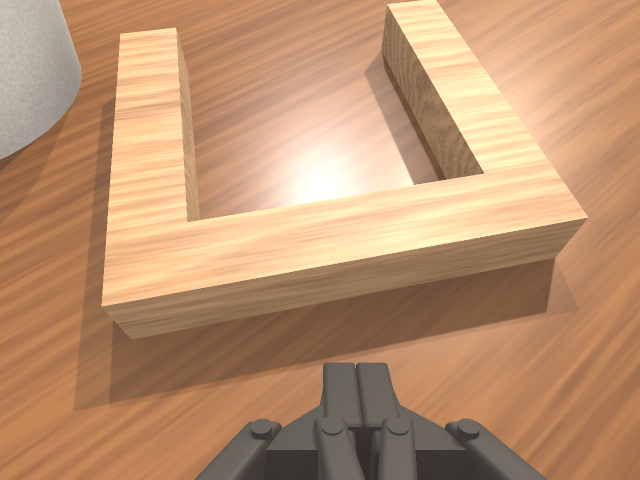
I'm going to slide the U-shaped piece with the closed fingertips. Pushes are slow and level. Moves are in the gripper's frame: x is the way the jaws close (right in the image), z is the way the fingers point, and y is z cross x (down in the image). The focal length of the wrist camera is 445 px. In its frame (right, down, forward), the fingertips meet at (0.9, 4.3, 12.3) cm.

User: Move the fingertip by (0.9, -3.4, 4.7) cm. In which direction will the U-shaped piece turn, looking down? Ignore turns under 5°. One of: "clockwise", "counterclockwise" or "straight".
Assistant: counterclockwise

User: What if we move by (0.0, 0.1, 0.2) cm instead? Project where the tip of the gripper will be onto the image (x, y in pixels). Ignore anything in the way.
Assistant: (353, 394)

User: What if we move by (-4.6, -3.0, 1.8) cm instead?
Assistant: (193, 269)
